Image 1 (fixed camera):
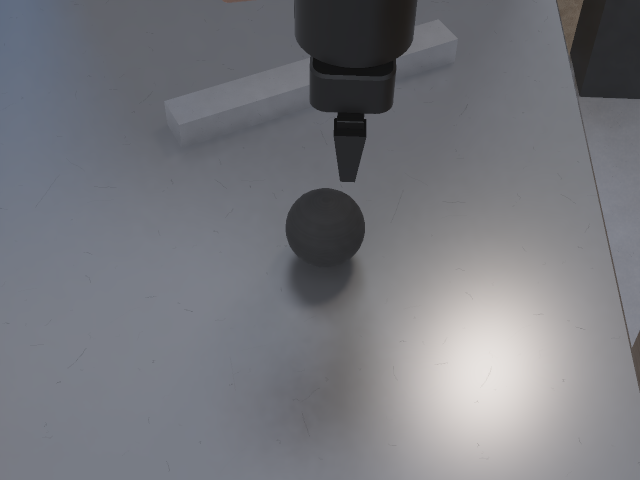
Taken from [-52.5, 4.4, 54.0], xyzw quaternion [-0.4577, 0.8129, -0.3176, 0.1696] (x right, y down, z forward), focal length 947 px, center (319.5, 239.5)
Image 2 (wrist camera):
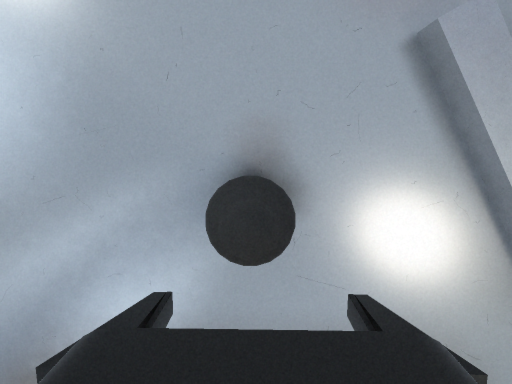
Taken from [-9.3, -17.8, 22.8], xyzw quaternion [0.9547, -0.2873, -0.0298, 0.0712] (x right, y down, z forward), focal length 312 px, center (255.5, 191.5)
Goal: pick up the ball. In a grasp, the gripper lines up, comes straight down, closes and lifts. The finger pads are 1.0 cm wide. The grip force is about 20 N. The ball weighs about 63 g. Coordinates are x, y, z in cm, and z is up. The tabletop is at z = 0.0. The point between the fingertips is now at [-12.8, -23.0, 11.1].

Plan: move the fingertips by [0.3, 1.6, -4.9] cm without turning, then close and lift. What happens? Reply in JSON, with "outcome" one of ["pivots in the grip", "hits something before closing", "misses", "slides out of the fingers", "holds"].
{"outcome": "misses"}

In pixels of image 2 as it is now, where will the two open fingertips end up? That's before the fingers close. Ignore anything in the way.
[185, 232] and [312, 233]
